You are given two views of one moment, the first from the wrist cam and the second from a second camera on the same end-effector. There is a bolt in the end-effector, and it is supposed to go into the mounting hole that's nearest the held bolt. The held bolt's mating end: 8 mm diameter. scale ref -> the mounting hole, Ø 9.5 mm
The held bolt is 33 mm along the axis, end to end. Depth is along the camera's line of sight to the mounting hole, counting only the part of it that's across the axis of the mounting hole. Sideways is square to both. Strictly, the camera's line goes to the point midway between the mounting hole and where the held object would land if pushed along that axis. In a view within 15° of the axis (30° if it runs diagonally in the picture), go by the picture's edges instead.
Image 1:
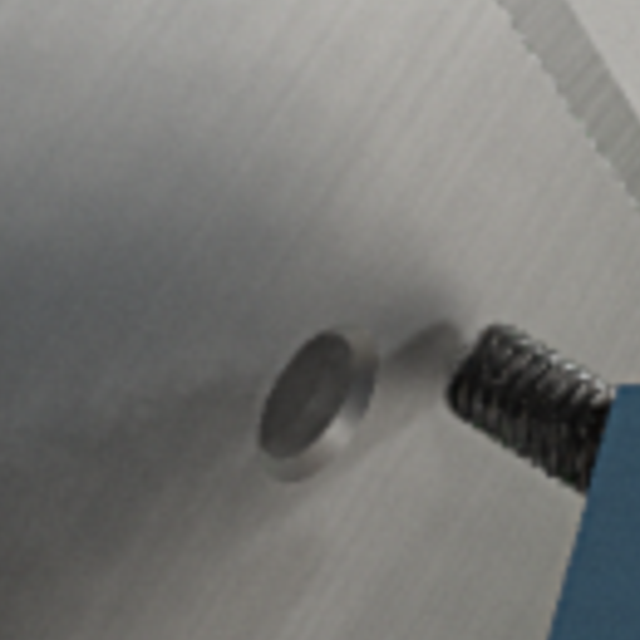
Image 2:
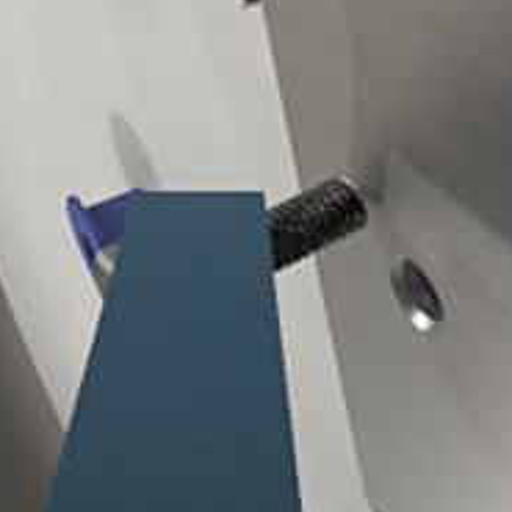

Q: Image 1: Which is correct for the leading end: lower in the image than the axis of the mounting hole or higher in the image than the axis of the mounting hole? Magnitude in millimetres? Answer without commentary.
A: higher, 7.5 mm

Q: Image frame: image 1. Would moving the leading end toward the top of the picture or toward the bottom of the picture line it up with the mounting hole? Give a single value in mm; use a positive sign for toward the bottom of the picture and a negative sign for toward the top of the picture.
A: 7.5

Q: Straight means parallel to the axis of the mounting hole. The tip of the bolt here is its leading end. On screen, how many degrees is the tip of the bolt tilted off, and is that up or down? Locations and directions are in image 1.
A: 4°, up

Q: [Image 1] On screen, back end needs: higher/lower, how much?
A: Higher, 4°

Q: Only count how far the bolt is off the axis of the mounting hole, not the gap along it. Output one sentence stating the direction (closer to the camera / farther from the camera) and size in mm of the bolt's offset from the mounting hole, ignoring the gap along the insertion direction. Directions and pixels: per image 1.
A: The bolt is 12.7 mm farther from the camera.
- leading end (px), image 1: [477, 367]
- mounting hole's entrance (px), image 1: [319, 404]
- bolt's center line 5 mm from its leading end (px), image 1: [533, 401]
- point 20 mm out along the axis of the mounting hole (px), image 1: [575, 544]
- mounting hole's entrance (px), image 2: [415, 295]
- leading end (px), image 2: [350, 202]
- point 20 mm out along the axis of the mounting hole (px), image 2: [278, 366]
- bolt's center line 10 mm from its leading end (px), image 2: [285, 234]
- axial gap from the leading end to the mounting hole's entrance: 2.2 mm
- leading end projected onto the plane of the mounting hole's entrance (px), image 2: [365, 195]
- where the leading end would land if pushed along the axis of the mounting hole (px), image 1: [452, 354]
